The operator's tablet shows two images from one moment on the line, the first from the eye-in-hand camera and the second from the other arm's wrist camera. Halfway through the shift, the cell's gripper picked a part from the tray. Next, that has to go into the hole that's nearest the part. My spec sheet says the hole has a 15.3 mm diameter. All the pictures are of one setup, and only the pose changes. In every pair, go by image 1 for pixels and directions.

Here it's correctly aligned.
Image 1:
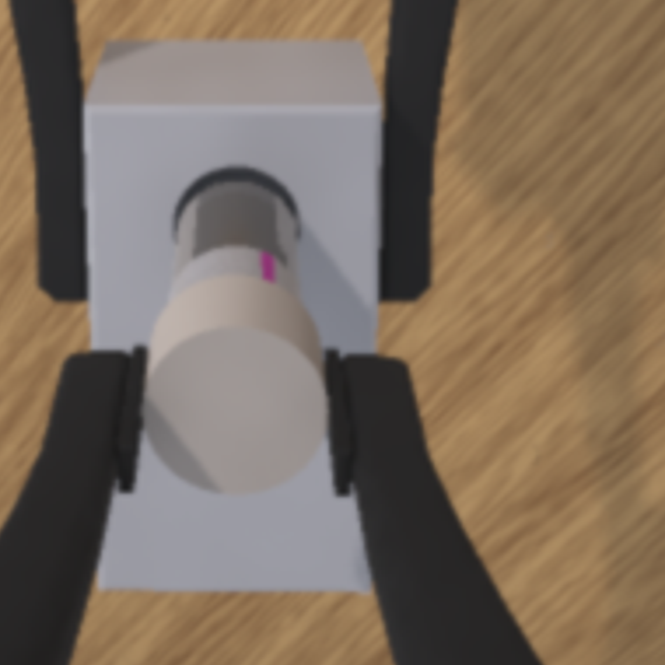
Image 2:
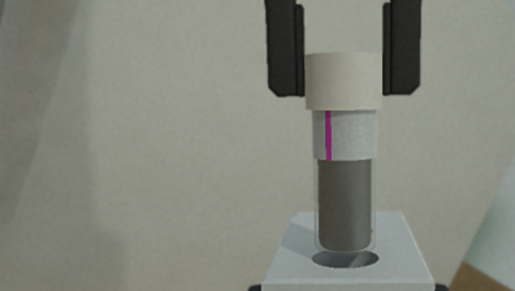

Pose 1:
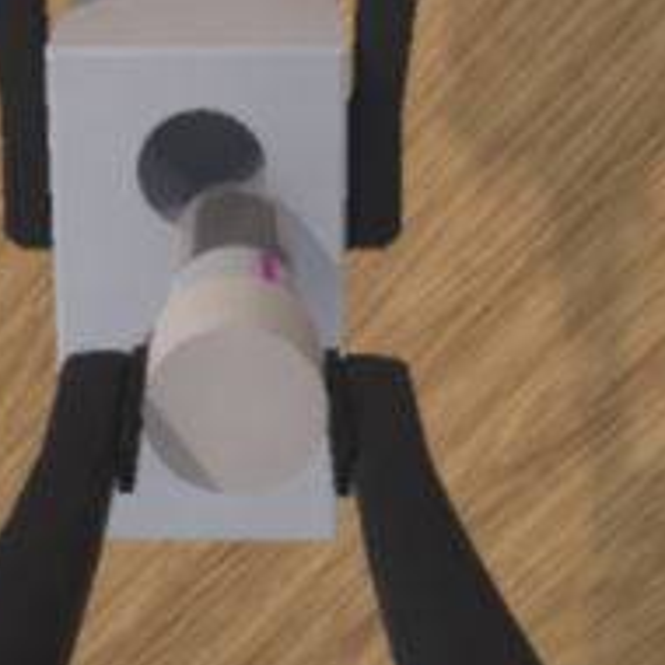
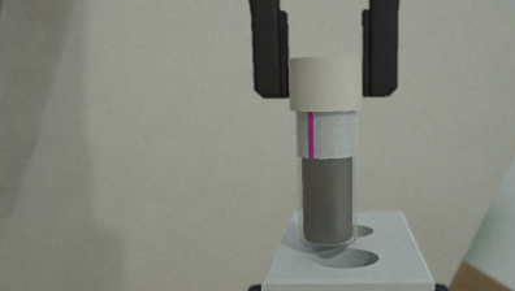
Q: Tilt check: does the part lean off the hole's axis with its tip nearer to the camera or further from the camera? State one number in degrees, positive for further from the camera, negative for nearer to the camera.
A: 1
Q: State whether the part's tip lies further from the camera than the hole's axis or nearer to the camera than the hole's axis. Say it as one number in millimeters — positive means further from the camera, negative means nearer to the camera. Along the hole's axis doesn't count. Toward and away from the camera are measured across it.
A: 7.0
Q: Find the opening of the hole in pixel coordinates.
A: [201, 171]

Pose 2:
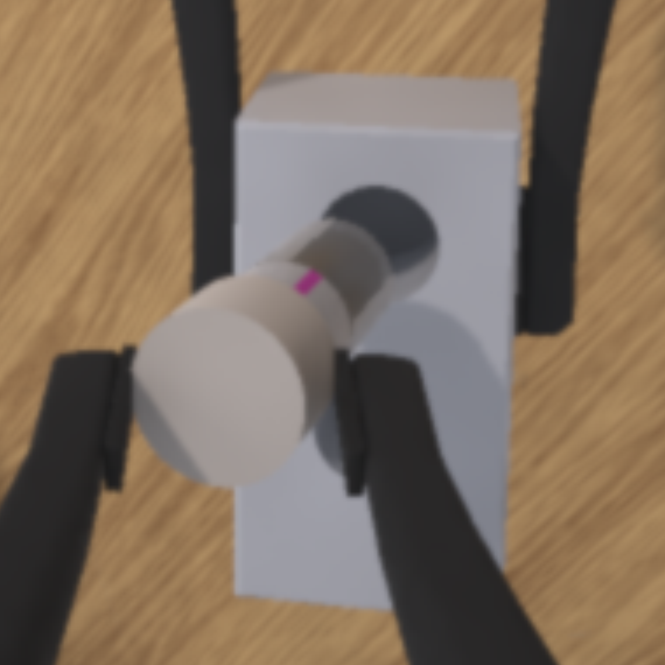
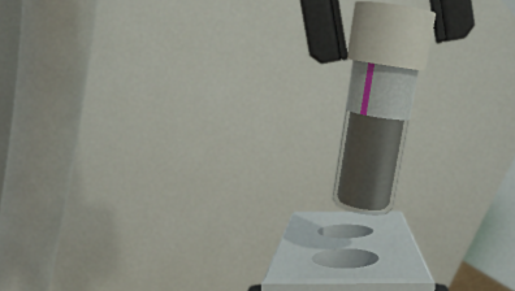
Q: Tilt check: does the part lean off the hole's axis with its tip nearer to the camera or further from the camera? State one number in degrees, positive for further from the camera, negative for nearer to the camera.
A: 2
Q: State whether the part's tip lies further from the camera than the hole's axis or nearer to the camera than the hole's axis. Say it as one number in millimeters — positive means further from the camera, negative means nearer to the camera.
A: 0.9
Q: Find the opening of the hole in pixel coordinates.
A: [377, 245]

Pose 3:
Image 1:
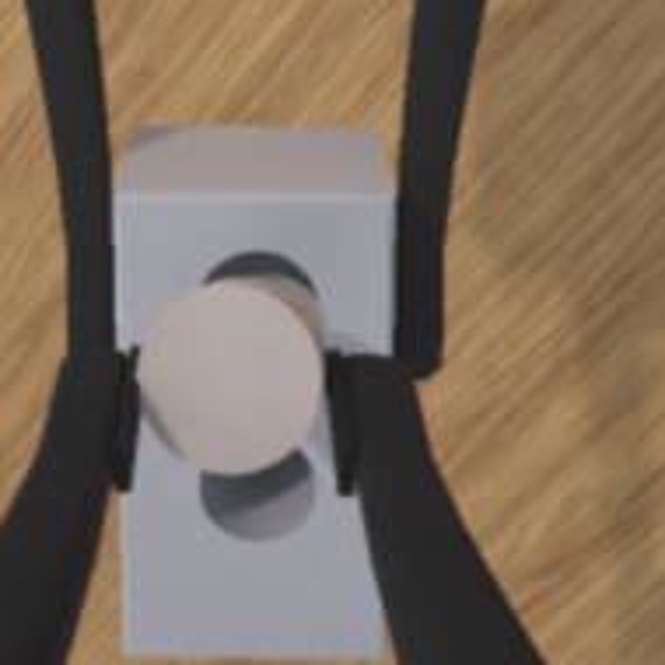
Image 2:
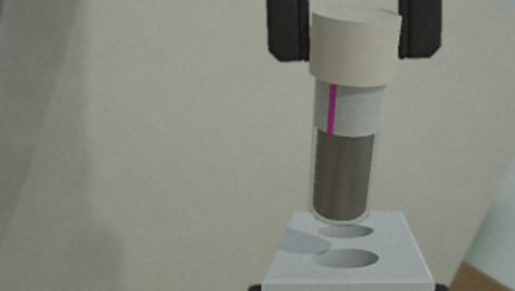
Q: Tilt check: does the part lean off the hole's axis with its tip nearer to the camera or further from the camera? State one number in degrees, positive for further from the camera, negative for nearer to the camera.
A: 18
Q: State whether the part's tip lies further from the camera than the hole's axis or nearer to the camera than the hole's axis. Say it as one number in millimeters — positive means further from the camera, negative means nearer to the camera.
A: -1.5
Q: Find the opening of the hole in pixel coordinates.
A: [257, 308]
